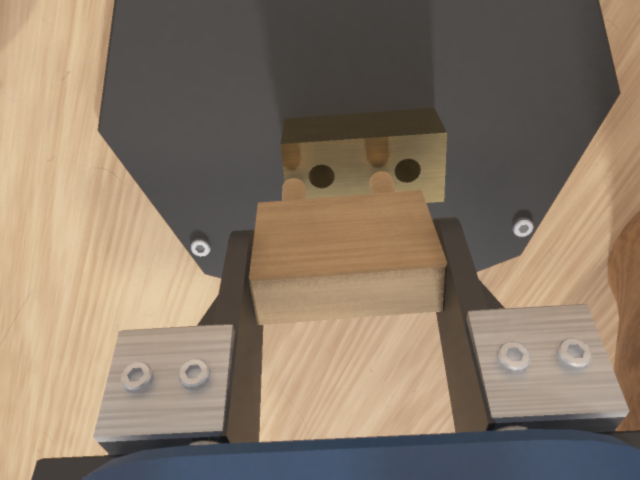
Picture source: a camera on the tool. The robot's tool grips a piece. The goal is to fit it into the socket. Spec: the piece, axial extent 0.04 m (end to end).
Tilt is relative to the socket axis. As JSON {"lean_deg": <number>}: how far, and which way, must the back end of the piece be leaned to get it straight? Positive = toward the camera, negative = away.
{"lean_deg": 3}

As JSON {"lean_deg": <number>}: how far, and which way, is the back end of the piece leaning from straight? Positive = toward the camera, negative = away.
{"lean_deg": -3}

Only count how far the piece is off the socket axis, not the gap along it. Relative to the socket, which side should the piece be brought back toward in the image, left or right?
Right

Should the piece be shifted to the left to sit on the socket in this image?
No
